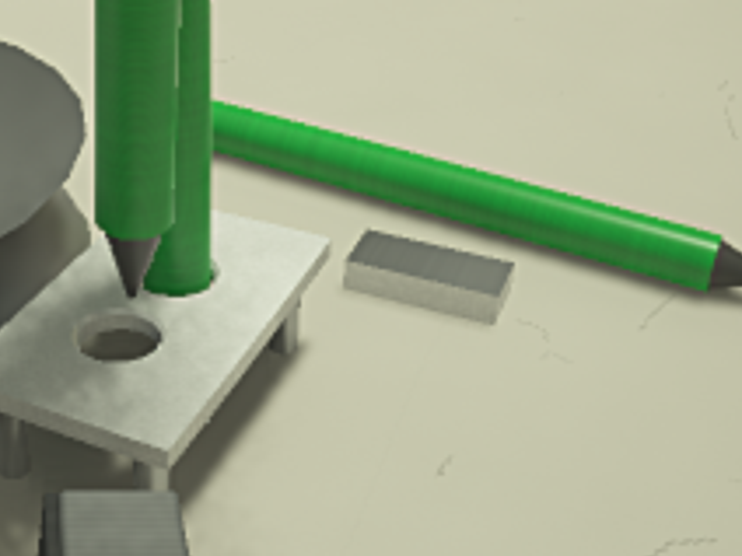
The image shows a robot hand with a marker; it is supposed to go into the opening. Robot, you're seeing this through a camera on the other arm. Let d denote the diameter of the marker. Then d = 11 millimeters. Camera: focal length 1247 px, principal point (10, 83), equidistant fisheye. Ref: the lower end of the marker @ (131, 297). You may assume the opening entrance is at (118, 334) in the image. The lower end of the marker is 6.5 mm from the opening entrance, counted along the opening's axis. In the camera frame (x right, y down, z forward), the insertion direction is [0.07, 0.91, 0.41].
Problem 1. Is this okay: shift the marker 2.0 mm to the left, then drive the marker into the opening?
Not yet. Tilt the marker's top 2° to the left, pivoting on its leading end. Then make that move, and guide it straight in.

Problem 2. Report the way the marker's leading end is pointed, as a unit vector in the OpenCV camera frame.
[0.03, 0.90, 0.43]

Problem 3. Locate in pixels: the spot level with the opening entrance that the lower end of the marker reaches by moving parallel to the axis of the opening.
(132, 332)

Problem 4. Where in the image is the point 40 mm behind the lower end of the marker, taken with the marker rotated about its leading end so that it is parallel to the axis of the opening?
(123, 41)
